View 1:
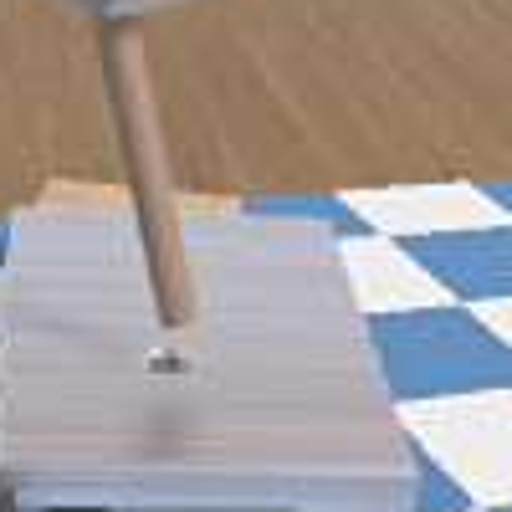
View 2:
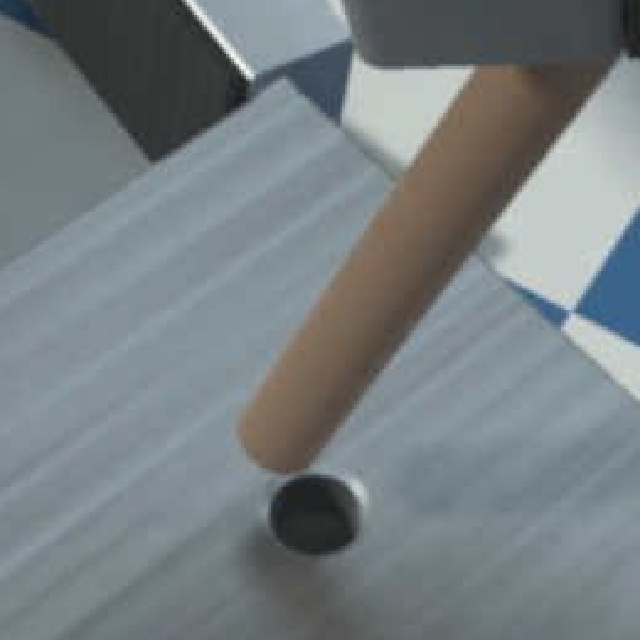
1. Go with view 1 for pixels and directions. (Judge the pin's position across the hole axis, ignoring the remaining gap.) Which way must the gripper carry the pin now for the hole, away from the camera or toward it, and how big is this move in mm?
Away from the camera, 2.0 mm.
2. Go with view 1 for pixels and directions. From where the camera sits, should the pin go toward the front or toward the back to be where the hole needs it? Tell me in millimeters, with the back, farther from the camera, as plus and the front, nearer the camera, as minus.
+2.0 mm
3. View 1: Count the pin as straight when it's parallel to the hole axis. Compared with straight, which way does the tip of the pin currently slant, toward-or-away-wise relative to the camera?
Toward the camera
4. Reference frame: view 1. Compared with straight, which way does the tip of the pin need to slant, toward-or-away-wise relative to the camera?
Away from the camera
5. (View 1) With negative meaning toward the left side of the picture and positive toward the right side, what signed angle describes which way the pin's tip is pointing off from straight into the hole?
+16°
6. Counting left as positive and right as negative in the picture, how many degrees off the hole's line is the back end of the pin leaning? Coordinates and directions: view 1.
16°
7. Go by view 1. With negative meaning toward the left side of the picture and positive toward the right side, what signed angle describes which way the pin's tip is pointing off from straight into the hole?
+16°
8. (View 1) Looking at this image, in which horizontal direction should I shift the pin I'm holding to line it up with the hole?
To the left.
